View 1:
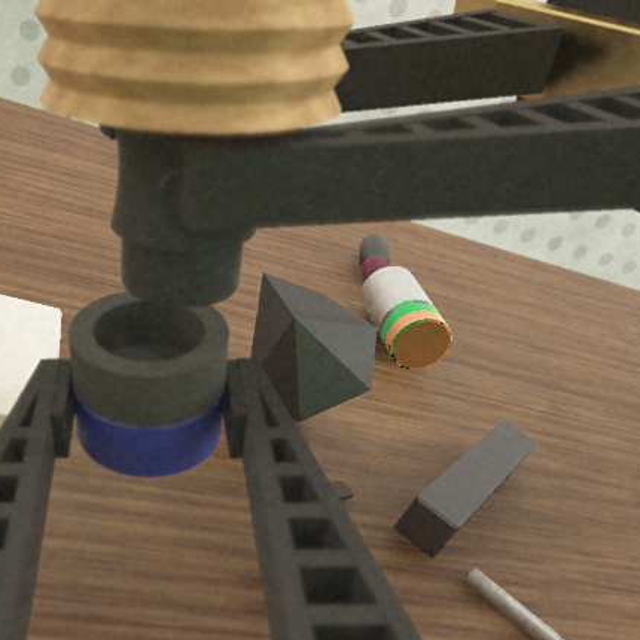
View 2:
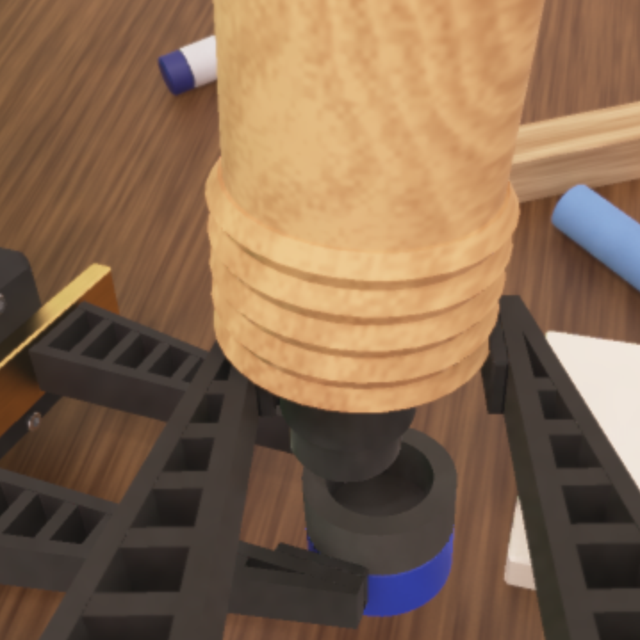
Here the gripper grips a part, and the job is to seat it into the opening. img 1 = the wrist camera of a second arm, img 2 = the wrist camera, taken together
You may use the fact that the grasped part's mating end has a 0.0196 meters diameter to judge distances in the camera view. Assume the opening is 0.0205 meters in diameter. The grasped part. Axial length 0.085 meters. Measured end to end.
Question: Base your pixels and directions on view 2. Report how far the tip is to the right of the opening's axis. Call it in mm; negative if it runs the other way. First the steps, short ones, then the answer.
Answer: Tip at (345, 441), opening at (379, 475)
Gap along the axis ≈ 11.9 mm
Pushed straight in, it lands at (347, 488)
Its miss has a component of 32.4 px to the left
Scale that way ≈ 5.36 px/mm
Offset = 32.4 / 5.36 = 6.0 mm
=> -6.0
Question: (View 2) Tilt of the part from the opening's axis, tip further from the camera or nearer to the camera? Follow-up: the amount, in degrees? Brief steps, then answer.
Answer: Tip at (345, 441)
50 mm back along its center line: (363, 191)
If it were straight, that would be at (333, 181)
The difference has a component of 9.2 px nearer to the camera
At about 3.18 px/mm, that's 9.2 / 3.18 = 2.9 mm
Its rear end leans asin(2.9 / 50) = 3° that way, so its tip points further from the camera
=> further, 3°
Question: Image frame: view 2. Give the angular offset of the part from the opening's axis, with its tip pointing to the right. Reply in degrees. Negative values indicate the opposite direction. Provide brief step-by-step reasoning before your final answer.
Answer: Tip at (345, 441)
50 mm back along its center line: (363, 191)
If it were straight, that would be at (333, 181)
The difference has a component of 30.5 px to the right
At about 7.2 px/mm, that's 30.5 / 7.2 = 4.2 mm
Its rear end leans asin(4.2 / 50) = 5° that way, so its tip points to the left
=> -5
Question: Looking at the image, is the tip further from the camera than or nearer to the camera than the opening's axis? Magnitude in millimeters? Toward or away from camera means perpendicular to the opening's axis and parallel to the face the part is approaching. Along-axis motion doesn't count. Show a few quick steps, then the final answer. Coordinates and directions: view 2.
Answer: View 2: tip at (345, 441), opening at (379, 475)
View 1: tip at (179, 283), opening at (148, 329)
Let g be the gap along the axis, d the offset away from view 2's camera, and s the offset to the right in view 2
s ≈ -6.0 mm
In view 2 it looks 5.9 mm out along the axis: 0.7 g + 0.71 d + 0.02 s = 5.9
In view 1 it looks 7.6 mm out along the axis: 0.84 g - 0.19 d + 0.51 s = 7.6
Solving: g = 11.9 mm, d = -3.3 mm
=> nearer, 3.3 mm
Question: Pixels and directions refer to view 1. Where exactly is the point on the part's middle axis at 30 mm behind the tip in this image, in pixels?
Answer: (189, 88)
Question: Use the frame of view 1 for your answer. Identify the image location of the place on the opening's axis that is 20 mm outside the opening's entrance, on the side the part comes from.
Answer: (148, 226)
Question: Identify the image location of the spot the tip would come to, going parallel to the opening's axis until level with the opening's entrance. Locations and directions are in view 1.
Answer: (177, 343)
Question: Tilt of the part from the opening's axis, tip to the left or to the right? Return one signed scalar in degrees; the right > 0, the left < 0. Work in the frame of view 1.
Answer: -1
